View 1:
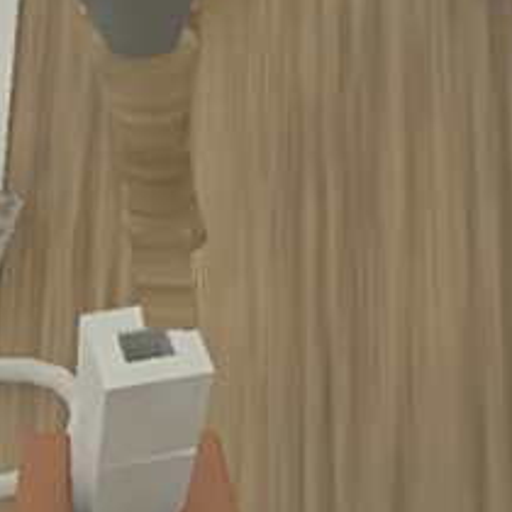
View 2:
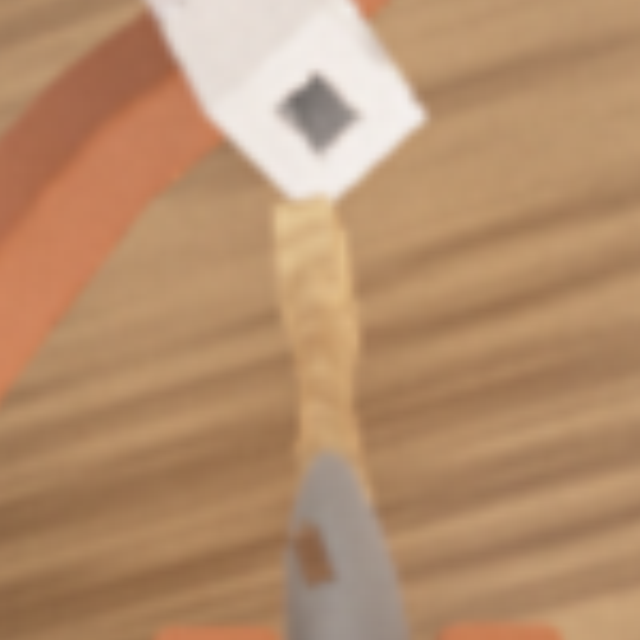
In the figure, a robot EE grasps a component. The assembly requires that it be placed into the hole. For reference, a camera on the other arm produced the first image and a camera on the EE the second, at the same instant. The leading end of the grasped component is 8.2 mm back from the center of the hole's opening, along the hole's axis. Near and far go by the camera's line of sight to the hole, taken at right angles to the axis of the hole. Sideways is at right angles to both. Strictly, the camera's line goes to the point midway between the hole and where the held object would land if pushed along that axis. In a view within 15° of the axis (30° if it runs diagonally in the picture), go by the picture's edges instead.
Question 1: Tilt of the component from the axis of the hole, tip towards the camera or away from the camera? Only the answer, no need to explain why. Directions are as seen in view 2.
Away
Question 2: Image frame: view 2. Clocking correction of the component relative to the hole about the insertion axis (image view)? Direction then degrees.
CCW 23 deg
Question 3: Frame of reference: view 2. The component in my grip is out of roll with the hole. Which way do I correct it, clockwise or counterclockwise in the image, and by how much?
Counterclockwise, by 23°.
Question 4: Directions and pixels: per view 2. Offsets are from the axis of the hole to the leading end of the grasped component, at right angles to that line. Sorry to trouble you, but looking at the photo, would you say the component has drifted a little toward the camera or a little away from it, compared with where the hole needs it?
away
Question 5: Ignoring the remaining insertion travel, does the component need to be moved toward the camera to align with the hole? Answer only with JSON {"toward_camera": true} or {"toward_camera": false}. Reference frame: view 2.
{"toward_camera": true}
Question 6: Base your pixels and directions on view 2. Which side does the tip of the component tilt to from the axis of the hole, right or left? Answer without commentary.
Right
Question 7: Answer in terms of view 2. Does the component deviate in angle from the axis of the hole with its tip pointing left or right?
Right
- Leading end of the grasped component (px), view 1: (173, 316)
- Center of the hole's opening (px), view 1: (146, 342)
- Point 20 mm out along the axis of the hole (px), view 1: (168, 187)
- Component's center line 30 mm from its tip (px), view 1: (146, 77)
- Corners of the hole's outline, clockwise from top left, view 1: (117, 332), (165, 324), (176, 353), (127, 361)
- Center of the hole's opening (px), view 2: (318, 116)
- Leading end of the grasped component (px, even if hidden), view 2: (310, 225)
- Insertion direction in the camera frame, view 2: [-0.25, -0.67, 0.70]
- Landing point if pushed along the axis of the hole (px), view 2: (277, 164)
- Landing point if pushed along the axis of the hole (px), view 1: (163, 373)
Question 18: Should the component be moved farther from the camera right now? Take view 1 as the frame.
Yes
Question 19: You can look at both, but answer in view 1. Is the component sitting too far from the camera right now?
No
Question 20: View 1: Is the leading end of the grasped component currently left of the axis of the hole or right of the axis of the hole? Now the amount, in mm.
Right, 2 mm
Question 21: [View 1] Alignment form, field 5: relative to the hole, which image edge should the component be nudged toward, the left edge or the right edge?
Left edge
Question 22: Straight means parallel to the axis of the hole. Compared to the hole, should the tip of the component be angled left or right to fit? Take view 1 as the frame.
Left.
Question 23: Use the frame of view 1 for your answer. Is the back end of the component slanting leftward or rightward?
It slants leftward.
